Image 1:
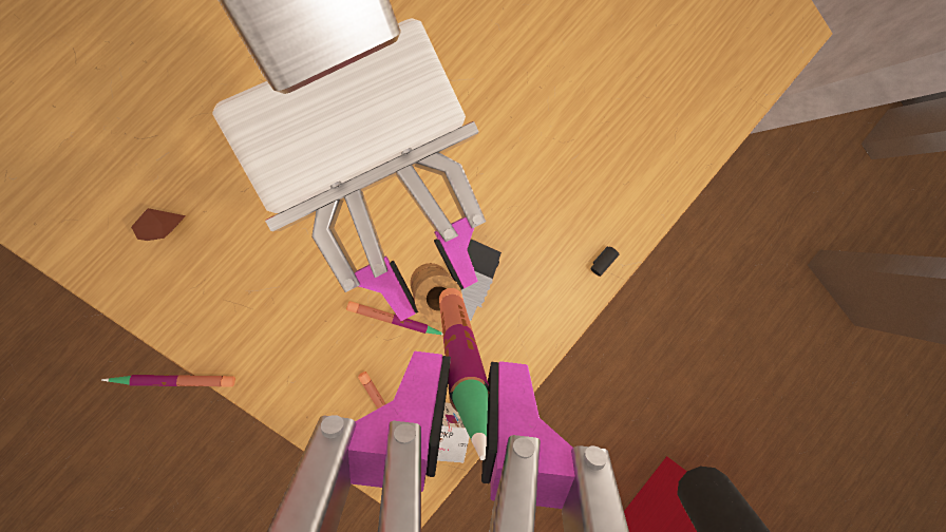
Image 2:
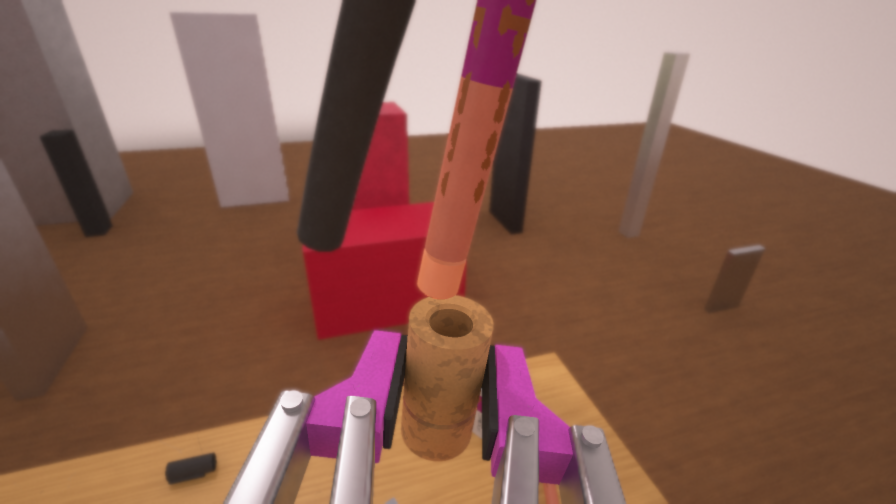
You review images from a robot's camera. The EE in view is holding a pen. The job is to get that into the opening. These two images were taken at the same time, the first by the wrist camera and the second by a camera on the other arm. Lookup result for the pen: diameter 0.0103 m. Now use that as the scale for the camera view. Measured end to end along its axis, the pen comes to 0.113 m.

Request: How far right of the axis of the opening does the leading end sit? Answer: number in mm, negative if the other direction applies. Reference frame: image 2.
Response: -4.6
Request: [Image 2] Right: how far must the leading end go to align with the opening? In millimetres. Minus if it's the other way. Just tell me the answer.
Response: +4.6
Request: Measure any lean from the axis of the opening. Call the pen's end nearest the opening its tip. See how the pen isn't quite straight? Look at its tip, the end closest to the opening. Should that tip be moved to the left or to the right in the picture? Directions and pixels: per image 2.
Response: Right
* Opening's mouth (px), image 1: [439, 299]
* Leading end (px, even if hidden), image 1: [450, 298]
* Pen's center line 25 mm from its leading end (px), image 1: [454, 316]
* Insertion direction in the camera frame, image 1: [-0.19, -0.14, 0.97]
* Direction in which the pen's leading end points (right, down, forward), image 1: [-0.10, -0.20, 0.97]
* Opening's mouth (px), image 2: [451, 319]
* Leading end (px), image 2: [436, 289]
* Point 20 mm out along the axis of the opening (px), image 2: [460, 252]
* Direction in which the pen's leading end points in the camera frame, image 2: [-0.21, 0.85, 0.48]
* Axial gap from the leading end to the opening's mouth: 8.7 mm
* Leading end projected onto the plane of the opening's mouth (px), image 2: [433, 317]
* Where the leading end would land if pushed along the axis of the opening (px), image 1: [448, 294]
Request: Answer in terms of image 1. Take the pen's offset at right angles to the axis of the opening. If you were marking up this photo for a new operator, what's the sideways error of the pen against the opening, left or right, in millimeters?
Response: Right, 4.2 mm
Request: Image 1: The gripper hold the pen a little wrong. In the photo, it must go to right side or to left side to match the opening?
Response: Left side
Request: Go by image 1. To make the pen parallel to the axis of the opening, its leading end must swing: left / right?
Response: Left
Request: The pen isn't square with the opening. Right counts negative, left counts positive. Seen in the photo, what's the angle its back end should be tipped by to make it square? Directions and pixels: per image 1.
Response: -5°
